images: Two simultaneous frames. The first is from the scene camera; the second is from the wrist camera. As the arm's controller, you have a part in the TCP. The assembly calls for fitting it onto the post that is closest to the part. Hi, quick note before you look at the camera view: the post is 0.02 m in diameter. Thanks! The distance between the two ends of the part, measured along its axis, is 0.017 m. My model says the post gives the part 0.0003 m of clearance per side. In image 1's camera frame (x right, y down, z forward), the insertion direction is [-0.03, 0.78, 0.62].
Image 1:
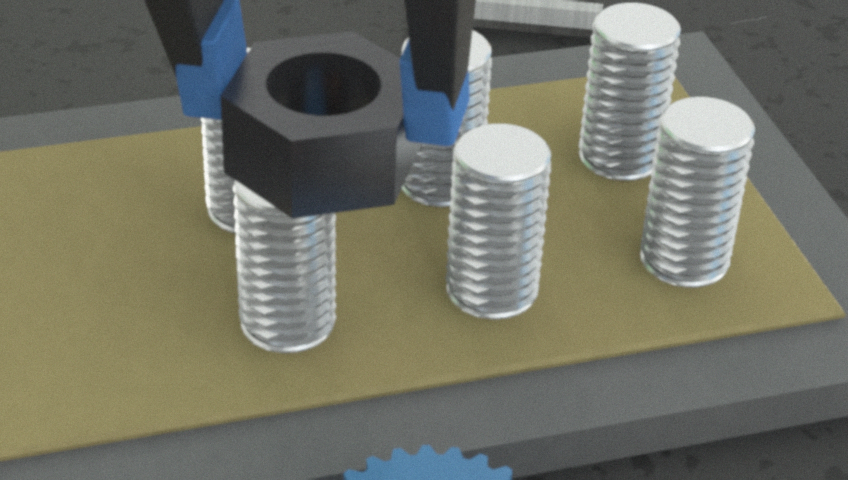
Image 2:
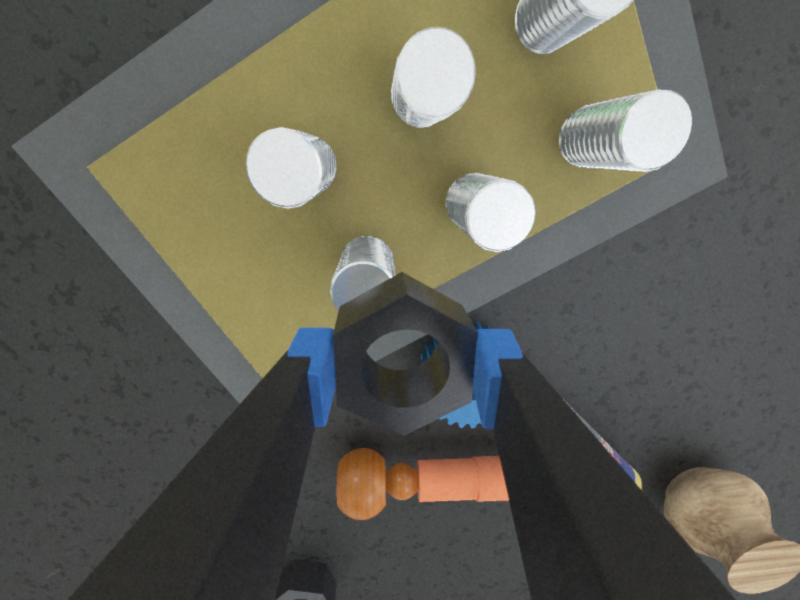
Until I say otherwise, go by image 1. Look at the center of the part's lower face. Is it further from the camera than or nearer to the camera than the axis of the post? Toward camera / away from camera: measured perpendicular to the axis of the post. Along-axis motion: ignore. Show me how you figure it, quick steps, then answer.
Image 1: leading end at (323, 161), post at (284, 179)
Image 2: leading end at (400, 337), post at (363, 293)
Let g be the gap along the axis, d the offset away from image 1's camera, and s the offset to the right in image 1
s ≈ 7.3 mm
In image 1 it looks 3.3 mm out along the axis: 0.8 g + 0.6 d - 0.01 s = 3.3
In image 2 it looks 10.5 mm out along the axis: 0.35 g - 0.85 d - 0.4 s = 10.5
Solving: g = 12.3 mm, d = -10.7 mm
So: Nearer

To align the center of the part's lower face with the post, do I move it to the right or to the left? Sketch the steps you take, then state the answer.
Leading end at (323, 161), post at (284, 179)
Gap along the axis ≈ 12.2 mm
Pushed straight on, it lands at (323, 213)
Its miss has a component of 38.4 px to the right
Scale that way ≈ 5.26 px/mm
Offset = 38.4 / 5.26 = 7.3 mm
So: Left

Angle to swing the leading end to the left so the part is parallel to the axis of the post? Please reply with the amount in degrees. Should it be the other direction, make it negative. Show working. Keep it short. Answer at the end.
Leading end at (323, 161)
10 mm back along its center line: (323, 116)
If it were straight, that would be at (323, 116)
The difference has a component of 0.5 px to the right
At about 5.57 px/mm, that's 0.5 / 5.57 = 0.1 mm
Its back end leans asin(0.1 / 10) = 1° that way, so its leading end points to the left
So: -1
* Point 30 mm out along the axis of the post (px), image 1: (281, 47)
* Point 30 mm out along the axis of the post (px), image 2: (358, 341)
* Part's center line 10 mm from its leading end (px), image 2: (403, 355)
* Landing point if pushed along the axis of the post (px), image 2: (398, 318)
